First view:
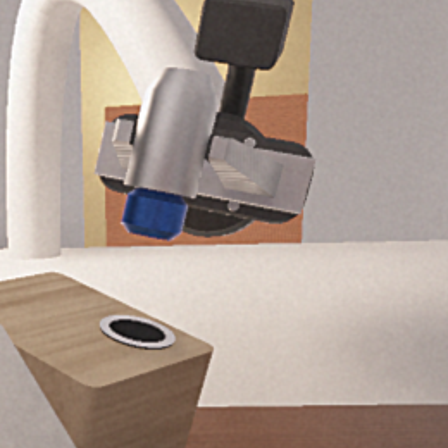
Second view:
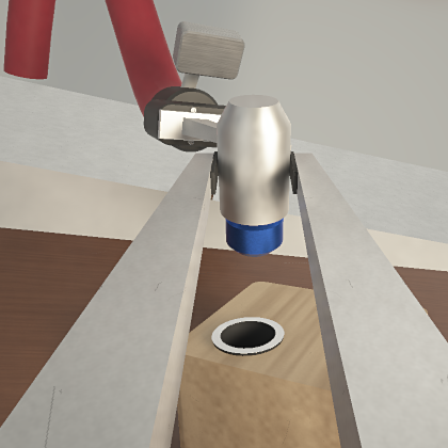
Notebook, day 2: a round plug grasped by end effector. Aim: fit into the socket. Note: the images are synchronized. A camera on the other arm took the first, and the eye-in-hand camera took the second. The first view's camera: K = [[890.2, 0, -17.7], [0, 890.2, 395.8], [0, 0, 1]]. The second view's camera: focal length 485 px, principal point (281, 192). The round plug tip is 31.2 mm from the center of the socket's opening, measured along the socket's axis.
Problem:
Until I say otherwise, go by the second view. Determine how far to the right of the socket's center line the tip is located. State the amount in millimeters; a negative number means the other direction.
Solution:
3
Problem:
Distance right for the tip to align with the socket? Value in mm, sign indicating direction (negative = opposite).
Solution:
-3
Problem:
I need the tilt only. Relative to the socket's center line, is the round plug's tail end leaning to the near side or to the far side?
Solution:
Near side
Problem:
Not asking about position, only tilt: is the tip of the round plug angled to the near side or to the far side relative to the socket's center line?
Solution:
Far side
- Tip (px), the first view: (148, 236)
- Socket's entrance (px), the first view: (137, 330)
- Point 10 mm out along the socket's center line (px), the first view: (144, 302)
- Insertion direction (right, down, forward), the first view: [-0.14, 0.88, 0.46]
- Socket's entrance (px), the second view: (248, 334)
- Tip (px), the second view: (254, 246)
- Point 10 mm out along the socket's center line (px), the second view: (246, 306)
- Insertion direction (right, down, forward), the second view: [0.02, 0.98, 0.21]
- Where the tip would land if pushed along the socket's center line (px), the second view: (257, 332)
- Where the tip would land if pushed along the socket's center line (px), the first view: (126, 328)
